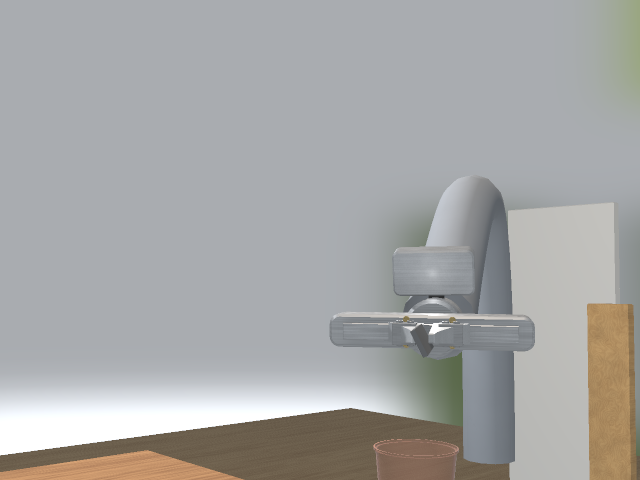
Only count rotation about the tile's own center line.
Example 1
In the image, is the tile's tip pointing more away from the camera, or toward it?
toward
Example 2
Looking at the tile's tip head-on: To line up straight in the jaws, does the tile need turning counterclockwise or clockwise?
clockwise
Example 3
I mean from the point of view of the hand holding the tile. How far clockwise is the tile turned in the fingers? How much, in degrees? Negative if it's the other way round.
28
